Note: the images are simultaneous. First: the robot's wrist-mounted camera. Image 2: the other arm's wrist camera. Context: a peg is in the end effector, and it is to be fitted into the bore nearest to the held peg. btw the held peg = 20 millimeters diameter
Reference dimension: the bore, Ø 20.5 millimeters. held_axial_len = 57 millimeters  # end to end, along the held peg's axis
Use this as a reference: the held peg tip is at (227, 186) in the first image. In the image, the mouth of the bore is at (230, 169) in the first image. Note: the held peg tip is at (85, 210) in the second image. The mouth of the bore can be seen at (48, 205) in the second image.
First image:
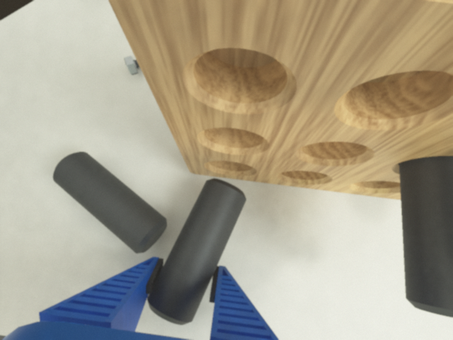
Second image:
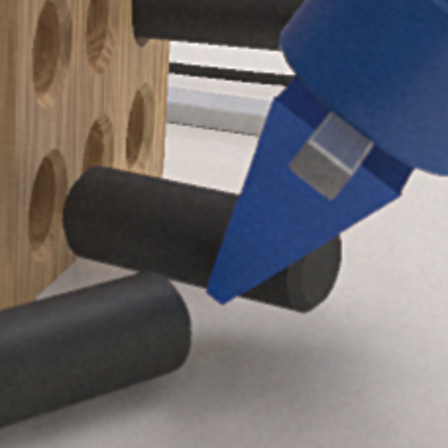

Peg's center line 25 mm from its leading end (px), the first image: (203, 238)
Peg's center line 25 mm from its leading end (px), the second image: (184, 232)
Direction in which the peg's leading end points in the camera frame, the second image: [-0.79, -0.17, 0.59]
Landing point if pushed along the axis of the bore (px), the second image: (48, 205)
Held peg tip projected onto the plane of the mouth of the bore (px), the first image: (230, 169)
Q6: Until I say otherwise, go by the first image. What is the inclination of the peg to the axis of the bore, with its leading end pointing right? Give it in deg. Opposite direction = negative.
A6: 18
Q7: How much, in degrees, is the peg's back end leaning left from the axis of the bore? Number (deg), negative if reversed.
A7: 18
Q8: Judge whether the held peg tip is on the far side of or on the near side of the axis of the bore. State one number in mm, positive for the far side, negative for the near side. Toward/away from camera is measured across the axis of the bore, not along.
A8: 0.0
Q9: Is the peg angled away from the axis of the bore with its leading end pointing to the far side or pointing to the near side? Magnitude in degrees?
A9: Far side, 1°
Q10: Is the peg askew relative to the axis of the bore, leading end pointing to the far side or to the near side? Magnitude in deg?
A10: Far side, 1°
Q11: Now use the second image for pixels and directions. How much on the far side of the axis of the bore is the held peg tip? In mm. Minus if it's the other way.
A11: -0.1
